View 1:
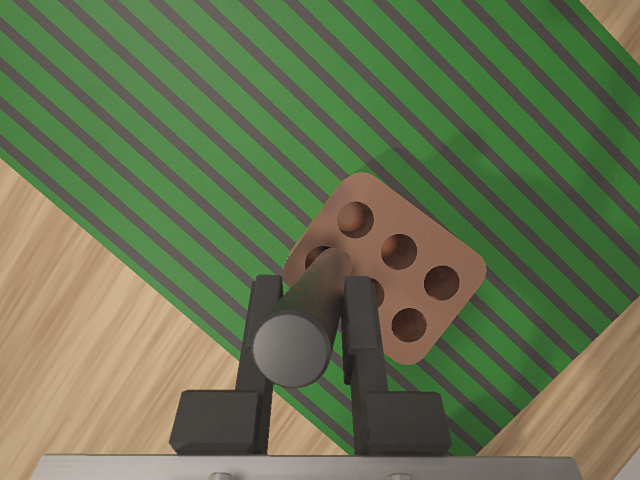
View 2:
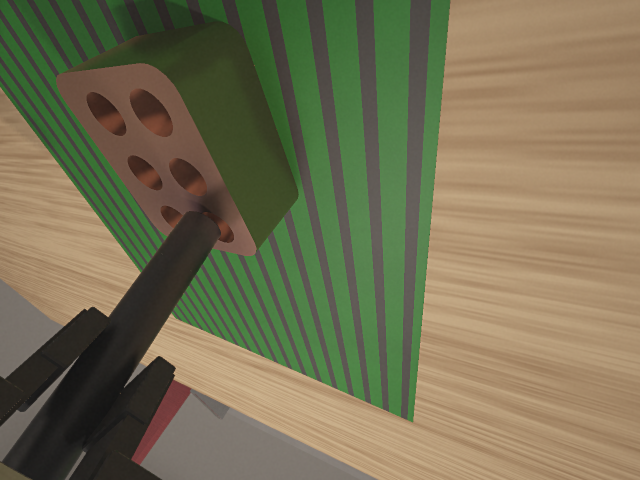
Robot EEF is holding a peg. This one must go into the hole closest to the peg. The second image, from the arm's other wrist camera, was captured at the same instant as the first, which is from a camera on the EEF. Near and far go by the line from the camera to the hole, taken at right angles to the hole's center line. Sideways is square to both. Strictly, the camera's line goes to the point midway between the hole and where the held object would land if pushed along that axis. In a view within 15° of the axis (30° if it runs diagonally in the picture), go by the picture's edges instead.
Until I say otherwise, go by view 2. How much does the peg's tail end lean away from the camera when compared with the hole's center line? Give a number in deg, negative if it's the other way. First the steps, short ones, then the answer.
Leading end at (203, 223)
50 mm back along its center line: (127, 334)
If it were straight, that would be at (108, 322)
The difference has a component of 0.1 px away from the camera
At about 0.52 px/mm, that's 0.1 / 0.52 = 0.2 mm
Its tail end leans asin(0.2 / 50) = 0° that way
Answer: 0
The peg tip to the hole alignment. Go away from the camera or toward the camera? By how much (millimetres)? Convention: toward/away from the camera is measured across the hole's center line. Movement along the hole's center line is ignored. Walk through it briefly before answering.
Leading end at (203, 223), hole at (216, 227)
Gap along the axis ≈ 2.7 mm
Pushed straight in, it lands at (207, 219)
Its miss has a component of 0.3 px toward the camera
Scale that way ≈ 1.13 px/mm
Offset = 0.3 / 1.13 = 0.3 mm
Answer: 0.3 mm away
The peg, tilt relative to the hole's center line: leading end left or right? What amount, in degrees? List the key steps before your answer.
Leading end at (203, 223)
50 mm back along its center line: (127, 334)
If it were straight, that would be at (108, 322)
The difference has a component of 22.2 px right
At about 3.09 px/mm, that's 22.2 / 3.09 = 7.2 mm
Its tail end leans asin(7.2 / 50) = 8° that way, so its leading end points left
Answer: 8° left
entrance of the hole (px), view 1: (323, 264)
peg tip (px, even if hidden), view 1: (334, 265)
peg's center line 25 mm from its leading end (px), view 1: (328, 276)
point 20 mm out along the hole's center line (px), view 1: (324, 272)
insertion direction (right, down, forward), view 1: [-0.01, -0.11, 0.99]
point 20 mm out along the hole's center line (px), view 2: (185, 262)
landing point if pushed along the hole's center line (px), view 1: (333, 264)
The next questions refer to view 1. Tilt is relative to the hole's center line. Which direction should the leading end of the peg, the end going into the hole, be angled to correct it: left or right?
left
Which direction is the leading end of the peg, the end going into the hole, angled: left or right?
right
